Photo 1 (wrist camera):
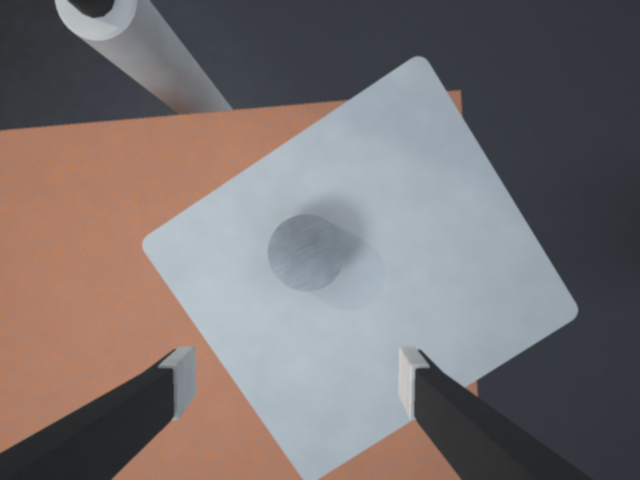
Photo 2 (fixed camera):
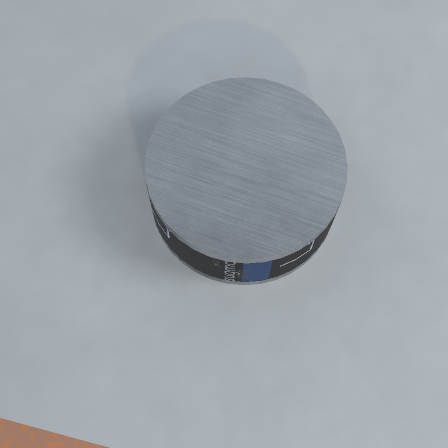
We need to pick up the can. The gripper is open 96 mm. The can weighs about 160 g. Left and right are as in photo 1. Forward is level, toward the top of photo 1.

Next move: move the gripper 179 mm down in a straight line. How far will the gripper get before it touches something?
All the way
